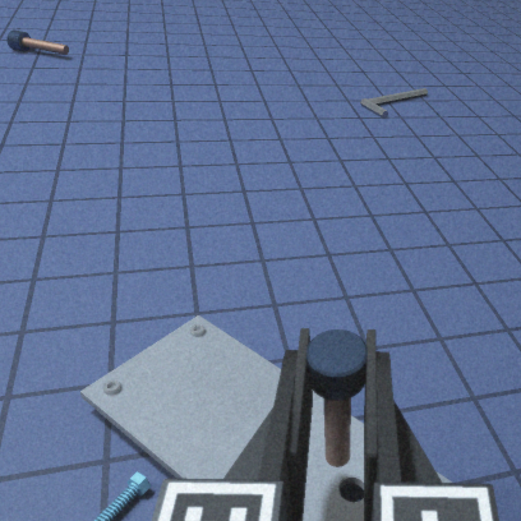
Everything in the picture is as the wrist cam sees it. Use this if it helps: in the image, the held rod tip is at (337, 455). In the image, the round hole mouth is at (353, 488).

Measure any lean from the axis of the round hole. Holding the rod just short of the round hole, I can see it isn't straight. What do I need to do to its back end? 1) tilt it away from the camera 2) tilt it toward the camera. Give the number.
1
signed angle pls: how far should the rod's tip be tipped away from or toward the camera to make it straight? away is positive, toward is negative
-5°
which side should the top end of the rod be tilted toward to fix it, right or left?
right
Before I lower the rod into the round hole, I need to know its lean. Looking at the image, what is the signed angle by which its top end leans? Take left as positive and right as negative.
5°
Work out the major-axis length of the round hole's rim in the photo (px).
27 px
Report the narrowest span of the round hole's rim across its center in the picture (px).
24 px
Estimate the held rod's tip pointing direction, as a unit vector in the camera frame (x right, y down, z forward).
[-0.02, 0.80, 0.61]
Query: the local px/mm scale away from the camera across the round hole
3.9
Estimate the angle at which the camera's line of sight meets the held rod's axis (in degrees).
32°
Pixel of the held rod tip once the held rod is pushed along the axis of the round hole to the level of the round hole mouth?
(333, 484)
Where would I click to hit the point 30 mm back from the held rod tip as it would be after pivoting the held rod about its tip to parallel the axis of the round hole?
(352, 360)
